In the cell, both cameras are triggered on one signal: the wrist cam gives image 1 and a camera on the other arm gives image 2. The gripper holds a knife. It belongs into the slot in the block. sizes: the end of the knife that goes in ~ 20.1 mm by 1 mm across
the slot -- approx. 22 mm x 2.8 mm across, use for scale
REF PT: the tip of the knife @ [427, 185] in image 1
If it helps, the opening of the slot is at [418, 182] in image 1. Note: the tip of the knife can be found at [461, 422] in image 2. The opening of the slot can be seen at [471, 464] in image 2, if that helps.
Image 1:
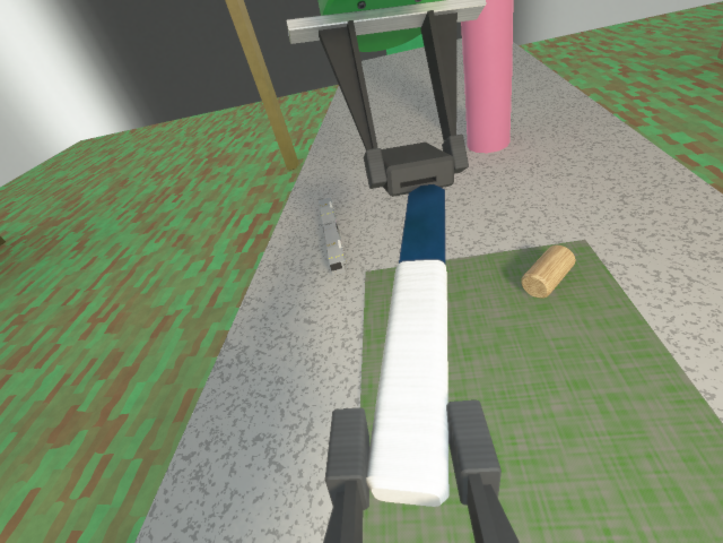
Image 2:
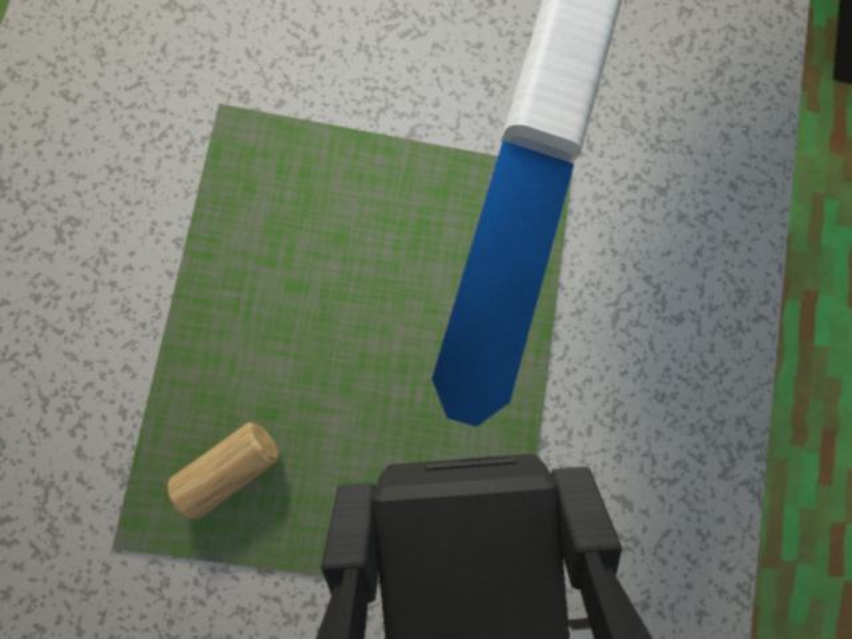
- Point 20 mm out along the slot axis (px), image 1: [430, 192]
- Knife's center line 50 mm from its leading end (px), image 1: [423, 237]
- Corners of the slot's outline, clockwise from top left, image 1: [400, 183], [436, 176], [436, 181], [401, 187]
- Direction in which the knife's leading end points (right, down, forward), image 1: [0.16, -0.66, 0.74]
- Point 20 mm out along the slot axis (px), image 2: [463, 384]
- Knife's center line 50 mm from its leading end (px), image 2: [515, 233]
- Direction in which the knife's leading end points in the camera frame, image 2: [-0.29, 0.95, -0.14]
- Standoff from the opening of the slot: 10.9 mm
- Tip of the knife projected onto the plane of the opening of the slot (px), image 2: [465, 466]
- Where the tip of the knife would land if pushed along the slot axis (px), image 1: [420, 180]

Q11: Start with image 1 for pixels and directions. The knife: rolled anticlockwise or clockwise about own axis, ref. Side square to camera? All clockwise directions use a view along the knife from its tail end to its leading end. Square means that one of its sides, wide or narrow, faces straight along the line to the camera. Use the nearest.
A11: Anticlockwise

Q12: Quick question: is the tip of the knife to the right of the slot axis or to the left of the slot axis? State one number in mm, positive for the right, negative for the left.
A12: +1.3

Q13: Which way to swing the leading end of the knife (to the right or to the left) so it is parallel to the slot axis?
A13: Left

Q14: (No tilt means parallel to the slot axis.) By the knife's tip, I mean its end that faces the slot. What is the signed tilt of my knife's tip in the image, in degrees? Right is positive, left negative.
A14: 20.1°

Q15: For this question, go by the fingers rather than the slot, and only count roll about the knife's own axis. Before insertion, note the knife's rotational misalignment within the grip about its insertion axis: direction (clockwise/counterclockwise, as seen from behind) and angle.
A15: Counterclockwise, 5.3°

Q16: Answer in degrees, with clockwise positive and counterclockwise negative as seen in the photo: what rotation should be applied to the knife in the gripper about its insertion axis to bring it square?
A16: +5.3°

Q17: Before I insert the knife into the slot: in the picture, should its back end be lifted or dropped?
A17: Lifted

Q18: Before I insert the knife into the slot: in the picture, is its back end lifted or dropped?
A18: Dropped

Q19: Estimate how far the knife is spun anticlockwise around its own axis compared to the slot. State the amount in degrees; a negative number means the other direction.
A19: +5.6
